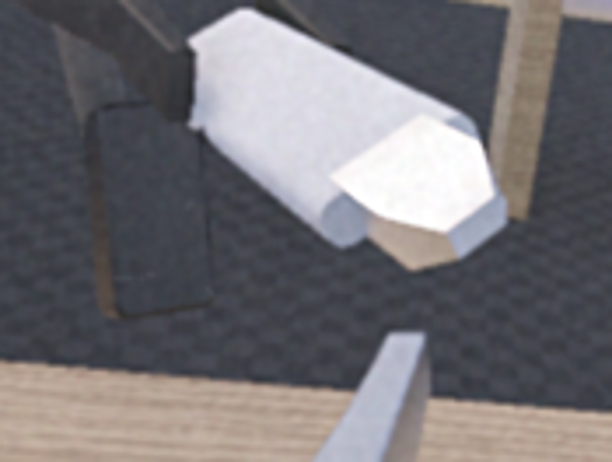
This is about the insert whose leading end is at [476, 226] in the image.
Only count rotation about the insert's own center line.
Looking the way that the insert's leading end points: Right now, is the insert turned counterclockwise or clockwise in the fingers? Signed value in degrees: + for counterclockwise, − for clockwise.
-30.3
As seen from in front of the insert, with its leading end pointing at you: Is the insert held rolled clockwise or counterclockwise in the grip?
counterclockwise
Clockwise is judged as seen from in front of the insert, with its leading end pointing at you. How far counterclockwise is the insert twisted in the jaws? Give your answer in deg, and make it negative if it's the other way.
30.3
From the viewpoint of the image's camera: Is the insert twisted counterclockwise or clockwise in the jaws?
counterclockwise
